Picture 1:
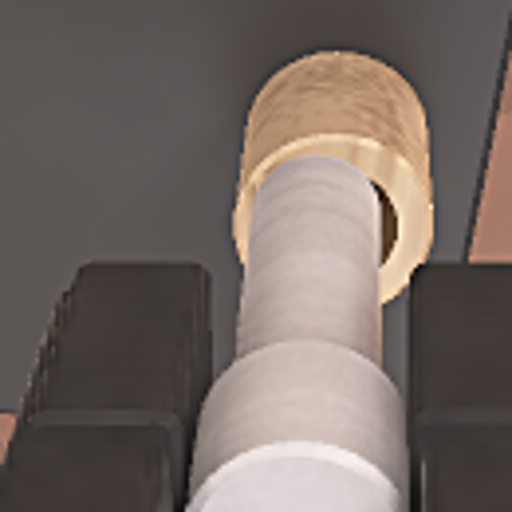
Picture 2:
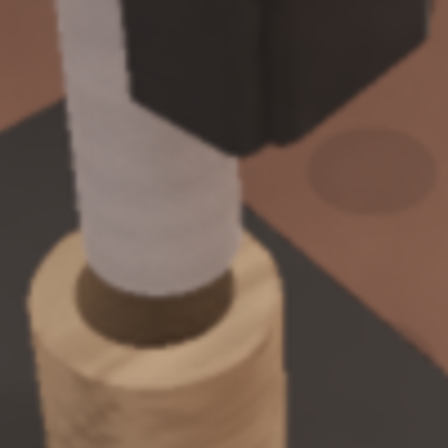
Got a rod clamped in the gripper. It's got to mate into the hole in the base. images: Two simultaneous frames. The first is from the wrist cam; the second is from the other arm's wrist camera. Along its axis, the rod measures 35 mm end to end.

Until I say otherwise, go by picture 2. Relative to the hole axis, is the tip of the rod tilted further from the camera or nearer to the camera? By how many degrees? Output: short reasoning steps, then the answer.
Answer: If it were straight, the rod would be seen about 46° from end-on
It's seen about 46° from end-on
Its tail end leans 46 - 46 = 0°
So: 0 degrees
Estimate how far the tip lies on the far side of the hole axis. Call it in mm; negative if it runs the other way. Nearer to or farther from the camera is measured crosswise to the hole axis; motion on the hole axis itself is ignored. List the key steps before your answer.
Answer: Picture 2: tip at (162, 238), hole at (154, 289)
Picture 1: tip at (316, 213), hole at (334, 228)
Let g be the gap along the axis, d the offset away from picture 2's camera, and s the offset to the right in picture 2
s ≈ 0.6 mm
In picture 2 it looks 2.7 mm out along the axis: 0.7 g + 0.71 d = 2.7
In picture 1 it looks -1.0 mm out along the axis: 0.46 g - 0.59 d - 0.66 s = -1.0
Solving: g = 1.6 mm, d = 2.3 mm
So: 2.3
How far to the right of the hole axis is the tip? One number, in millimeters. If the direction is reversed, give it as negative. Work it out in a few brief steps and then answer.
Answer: Tip at (162, 238), hole at (154, 289)
Gap along the axis ≈ 1.6 mm
Pushed straight in, it lands at (164, 260)
Its miss has a component of 11.6 px to the right
Scale that way ≈ 18.54 px/mm
Offset = 11.6 / 18.54 = 0.6 mm
So: 0.6
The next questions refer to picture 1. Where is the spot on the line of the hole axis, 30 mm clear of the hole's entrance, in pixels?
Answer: (325, 501)
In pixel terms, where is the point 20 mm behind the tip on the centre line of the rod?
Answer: (306, 380)
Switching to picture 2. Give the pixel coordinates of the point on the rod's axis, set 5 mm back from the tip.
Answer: (156, 170)
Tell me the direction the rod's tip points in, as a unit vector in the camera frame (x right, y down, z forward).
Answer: [0.05, 0.69, 0.72]
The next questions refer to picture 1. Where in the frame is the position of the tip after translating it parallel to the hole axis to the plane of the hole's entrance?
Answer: (316, 202)
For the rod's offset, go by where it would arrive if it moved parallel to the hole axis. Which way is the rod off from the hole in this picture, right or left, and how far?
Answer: Left, 1.2 mm
